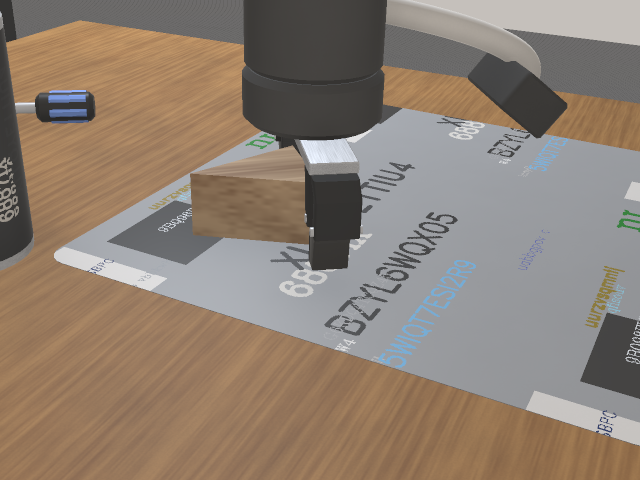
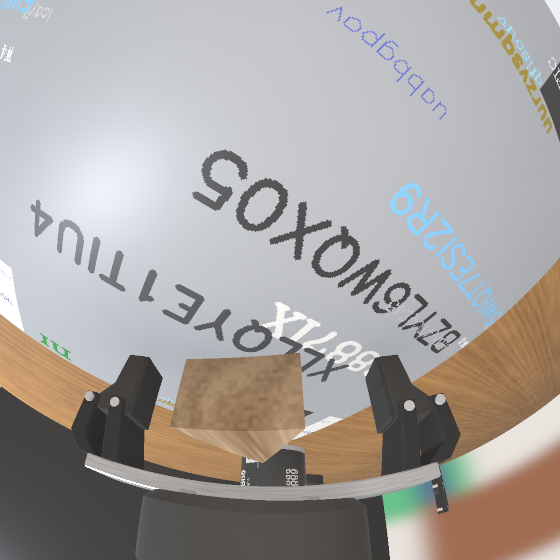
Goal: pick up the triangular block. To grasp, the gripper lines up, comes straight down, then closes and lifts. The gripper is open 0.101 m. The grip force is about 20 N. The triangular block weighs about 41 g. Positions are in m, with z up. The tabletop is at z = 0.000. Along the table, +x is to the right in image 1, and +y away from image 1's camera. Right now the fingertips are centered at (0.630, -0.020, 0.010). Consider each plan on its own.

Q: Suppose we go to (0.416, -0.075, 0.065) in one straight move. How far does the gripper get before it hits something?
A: About 0.118 m

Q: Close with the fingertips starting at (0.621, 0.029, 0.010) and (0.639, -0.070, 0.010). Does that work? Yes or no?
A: Yes

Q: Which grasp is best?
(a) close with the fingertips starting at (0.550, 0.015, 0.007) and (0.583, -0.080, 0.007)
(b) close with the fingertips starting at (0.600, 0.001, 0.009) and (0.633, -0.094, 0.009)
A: (a)

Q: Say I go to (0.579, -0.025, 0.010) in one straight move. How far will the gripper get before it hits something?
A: All the way

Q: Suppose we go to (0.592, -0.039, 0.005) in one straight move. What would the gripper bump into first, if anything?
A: Nothing

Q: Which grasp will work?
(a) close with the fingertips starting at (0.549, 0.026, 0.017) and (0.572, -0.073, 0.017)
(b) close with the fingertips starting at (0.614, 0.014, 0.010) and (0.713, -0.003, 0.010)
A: (a)

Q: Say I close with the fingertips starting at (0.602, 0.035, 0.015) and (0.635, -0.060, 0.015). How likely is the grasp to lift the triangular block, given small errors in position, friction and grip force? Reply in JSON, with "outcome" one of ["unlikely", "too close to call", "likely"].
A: {"outcome": "likely"}

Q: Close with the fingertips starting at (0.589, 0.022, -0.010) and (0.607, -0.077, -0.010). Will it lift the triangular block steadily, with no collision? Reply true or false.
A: false
